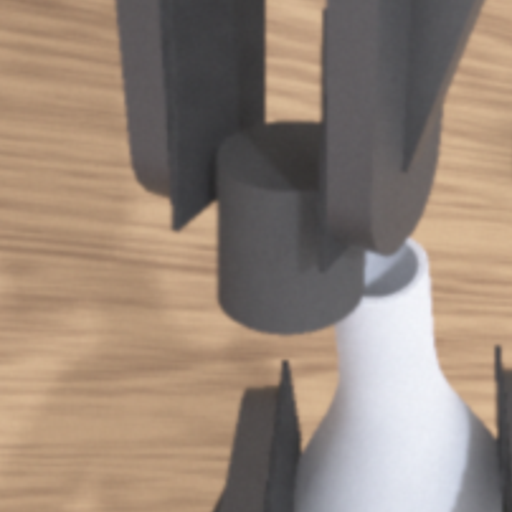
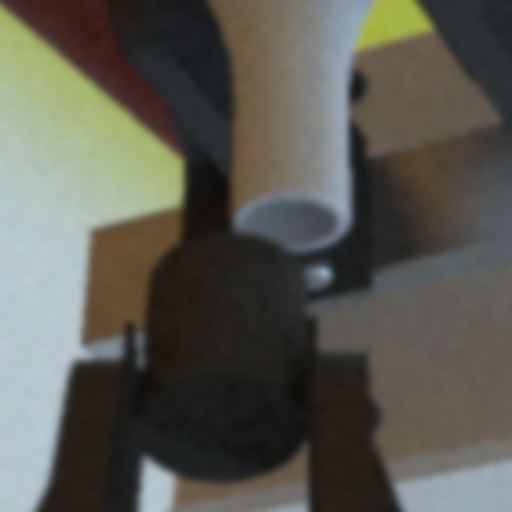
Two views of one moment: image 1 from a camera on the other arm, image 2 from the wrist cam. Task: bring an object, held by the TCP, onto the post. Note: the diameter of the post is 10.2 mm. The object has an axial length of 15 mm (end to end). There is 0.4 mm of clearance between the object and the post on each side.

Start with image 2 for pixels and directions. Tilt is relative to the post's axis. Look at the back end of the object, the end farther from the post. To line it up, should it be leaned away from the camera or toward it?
Away

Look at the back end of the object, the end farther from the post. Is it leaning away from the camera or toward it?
Toward it

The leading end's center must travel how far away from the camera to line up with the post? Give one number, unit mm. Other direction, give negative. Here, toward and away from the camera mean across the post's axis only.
-7.6

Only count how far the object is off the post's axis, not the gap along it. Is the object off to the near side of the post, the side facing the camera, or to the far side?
far
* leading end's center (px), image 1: (291, 292)
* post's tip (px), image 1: (378, 266)
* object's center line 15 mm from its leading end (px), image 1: (294, 154)
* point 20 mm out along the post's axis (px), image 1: (363, 112)
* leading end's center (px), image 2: (228, 284)
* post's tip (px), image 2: (290, 223)
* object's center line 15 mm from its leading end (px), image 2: (222, 428)
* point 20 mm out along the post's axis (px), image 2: (289, 452)
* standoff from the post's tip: 1.8 mm
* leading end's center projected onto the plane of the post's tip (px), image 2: (228, 266)
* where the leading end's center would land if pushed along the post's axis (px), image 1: (293, 304)

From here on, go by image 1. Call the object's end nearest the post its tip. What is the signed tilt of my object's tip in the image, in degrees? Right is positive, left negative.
-8°

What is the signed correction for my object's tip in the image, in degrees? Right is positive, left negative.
8°
